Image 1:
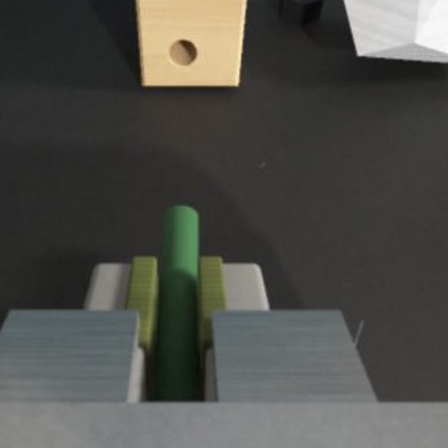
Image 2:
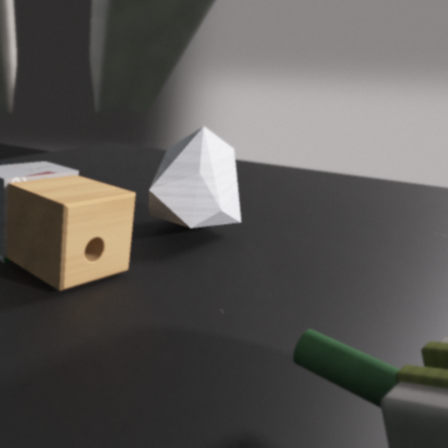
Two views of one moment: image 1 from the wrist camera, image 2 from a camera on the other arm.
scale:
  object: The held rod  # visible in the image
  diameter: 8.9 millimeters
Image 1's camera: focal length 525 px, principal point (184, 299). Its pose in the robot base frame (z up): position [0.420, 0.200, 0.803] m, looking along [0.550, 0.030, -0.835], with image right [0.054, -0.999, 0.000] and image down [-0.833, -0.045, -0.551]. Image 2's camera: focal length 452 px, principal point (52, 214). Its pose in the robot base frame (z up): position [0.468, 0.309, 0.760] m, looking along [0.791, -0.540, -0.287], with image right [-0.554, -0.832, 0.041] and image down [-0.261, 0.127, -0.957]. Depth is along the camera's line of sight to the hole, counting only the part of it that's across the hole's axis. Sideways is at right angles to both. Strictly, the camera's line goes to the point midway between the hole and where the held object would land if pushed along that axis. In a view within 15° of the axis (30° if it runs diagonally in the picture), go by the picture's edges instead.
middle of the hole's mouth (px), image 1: (182, 53)
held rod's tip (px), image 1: (180, 217)
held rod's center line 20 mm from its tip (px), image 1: (178, 281)
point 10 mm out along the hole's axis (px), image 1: (182, 71)
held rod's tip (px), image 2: (303, 346)
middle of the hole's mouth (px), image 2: (94, 250)
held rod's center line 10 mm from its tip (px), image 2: (349, 368)
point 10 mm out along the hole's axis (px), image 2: (114, 259)
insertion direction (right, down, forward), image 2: [-0.60, -0.25, 0.76]
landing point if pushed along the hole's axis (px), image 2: (94, 248)
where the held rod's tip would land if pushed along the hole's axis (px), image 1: (181, 52)
